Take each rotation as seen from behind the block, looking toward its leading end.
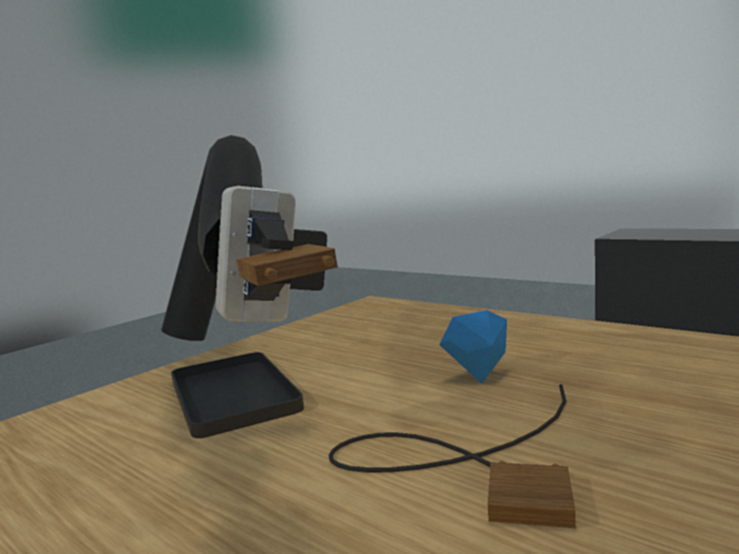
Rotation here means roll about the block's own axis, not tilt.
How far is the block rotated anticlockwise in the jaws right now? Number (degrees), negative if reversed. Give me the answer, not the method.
-14.7
